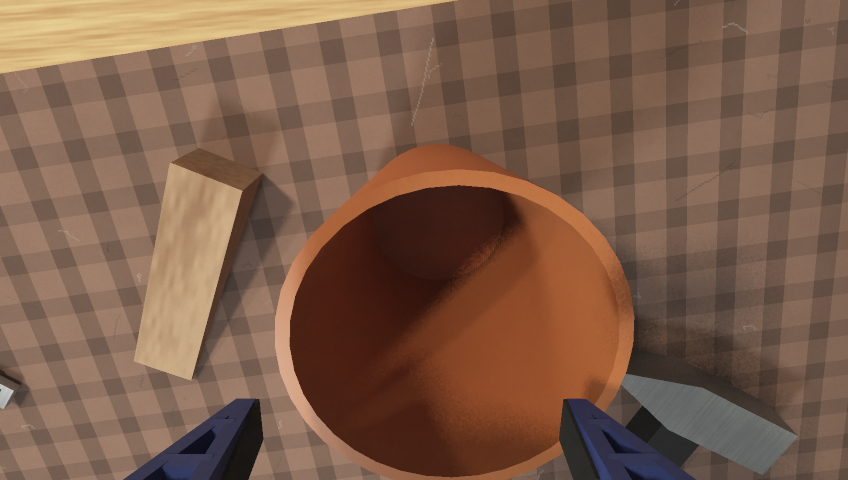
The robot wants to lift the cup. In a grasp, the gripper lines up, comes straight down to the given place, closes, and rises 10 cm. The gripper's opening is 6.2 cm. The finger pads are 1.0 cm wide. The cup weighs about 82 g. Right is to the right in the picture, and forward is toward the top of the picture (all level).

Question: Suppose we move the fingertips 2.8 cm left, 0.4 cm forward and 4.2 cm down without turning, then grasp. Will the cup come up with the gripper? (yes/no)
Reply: yes

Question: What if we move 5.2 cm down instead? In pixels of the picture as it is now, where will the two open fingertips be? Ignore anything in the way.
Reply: (306, 306) and (517, 307)

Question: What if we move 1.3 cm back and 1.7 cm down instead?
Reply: (284, 417) and (539, 417)

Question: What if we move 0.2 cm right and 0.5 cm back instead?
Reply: (275, 440) and (569, 440)
